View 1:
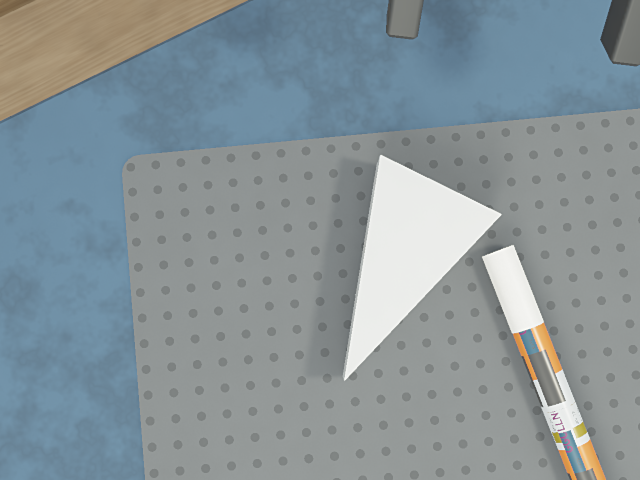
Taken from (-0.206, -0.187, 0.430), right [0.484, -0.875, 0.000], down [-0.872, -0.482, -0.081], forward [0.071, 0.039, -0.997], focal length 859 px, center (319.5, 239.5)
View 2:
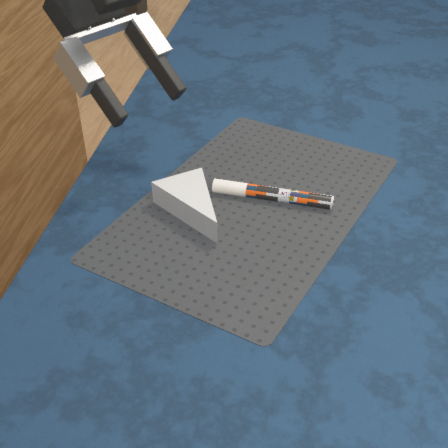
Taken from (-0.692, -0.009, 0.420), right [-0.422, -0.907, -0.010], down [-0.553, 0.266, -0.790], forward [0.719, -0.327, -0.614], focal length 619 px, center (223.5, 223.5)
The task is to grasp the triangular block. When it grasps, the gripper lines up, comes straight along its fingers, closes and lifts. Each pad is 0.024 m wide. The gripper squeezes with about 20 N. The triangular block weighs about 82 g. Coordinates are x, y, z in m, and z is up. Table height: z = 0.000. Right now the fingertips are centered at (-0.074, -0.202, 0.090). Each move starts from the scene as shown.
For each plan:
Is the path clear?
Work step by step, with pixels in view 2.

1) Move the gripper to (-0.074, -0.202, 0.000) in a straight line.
Path of the gripper's tip: (151, 108) to (157, 174)
Height above the table: 0.090 m to 0.000 m
After 0.083 m, a finger hits the table at (176, 158).
Answer: No.

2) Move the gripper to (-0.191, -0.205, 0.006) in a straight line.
Path of the gripper's tip: (151, 108) to (196, 221)
Height above the table: 0.090 m to 0.006 m
After 0.092 m, a finger hits the triangular block at (200, 168).
Answer: No.

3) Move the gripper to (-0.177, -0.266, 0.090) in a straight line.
Path of the gripper's tip: (151, 108) to (241, 136)
Height above the table: 0.090 m to 0.090 m
Nothing is in the way.
Answer: Yes.
